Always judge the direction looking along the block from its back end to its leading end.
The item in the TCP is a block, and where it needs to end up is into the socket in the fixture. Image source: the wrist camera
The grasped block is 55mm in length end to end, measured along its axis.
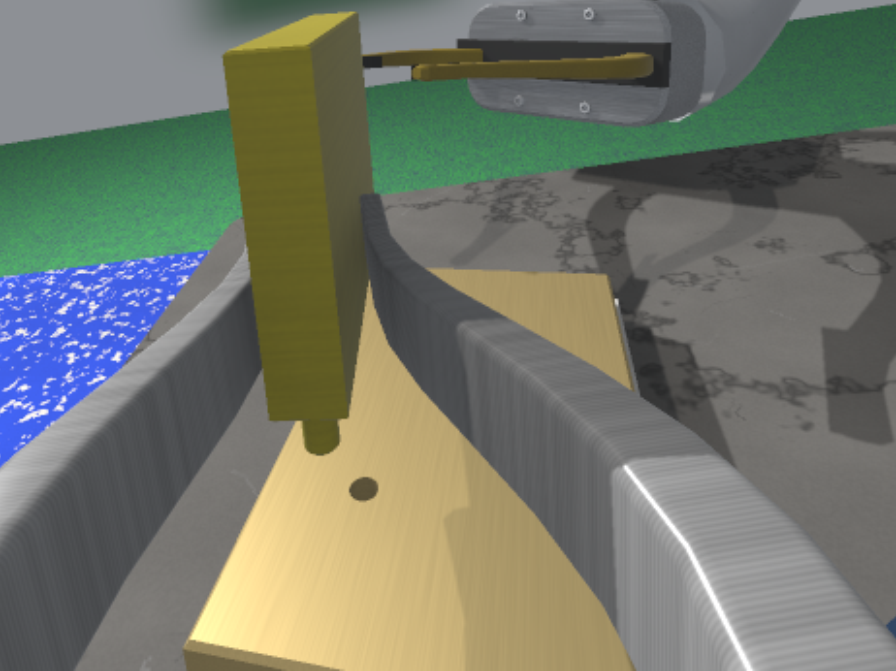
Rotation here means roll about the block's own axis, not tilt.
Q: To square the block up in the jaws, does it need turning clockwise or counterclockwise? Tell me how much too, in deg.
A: counterclockwise, 9°

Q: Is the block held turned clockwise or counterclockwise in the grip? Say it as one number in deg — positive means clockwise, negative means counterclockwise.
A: +9
